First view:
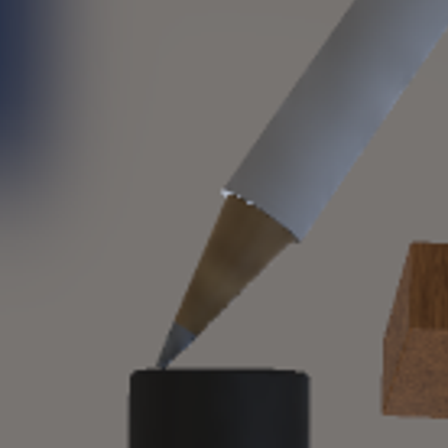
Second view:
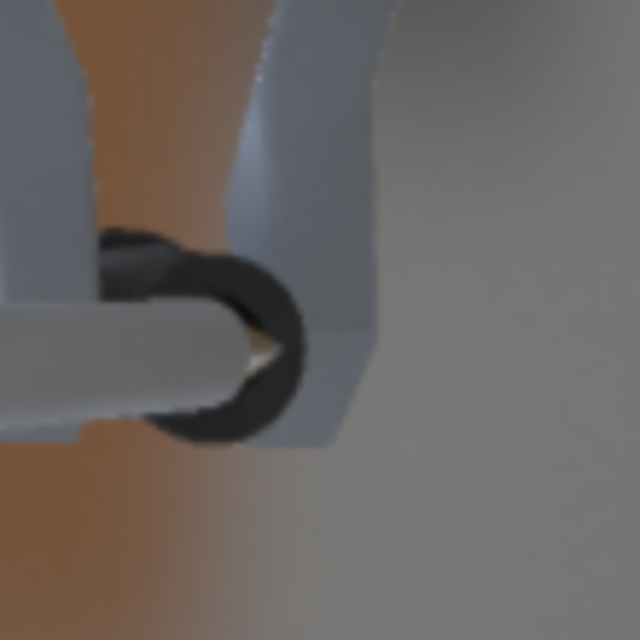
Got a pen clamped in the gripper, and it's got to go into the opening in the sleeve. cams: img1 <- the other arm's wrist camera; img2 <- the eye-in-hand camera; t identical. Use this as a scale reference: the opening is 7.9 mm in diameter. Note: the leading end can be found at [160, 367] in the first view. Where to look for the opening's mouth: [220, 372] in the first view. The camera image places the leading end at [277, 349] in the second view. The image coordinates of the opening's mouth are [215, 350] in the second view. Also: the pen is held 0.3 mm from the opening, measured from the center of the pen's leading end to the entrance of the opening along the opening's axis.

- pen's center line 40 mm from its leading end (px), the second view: [24, 365]
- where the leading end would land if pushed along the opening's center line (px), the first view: [159, 371]
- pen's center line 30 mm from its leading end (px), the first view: [375, 50]
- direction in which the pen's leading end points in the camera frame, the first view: [-0.56, 0.83, 0.06]
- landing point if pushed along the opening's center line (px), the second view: [276, 348]
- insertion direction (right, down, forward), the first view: [-0.01, 1.00, 0.06]
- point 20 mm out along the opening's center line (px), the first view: [222, 116]

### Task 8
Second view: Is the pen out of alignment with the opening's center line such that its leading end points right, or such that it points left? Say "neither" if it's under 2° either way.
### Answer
right

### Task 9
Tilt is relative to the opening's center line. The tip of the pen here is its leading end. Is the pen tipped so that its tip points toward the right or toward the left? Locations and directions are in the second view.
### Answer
Its tip points toward the right.
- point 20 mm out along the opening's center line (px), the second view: [267, 366]

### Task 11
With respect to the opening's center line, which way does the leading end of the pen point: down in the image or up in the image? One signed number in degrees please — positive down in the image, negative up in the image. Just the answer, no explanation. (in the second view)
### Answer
1

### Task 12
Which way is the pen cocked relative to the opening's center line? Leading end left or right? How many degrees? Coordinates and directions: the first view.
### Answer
left, 33°

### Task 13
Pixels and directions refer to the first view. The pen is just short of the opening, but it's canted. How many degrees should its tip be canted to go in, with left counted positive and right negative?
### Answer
-33°
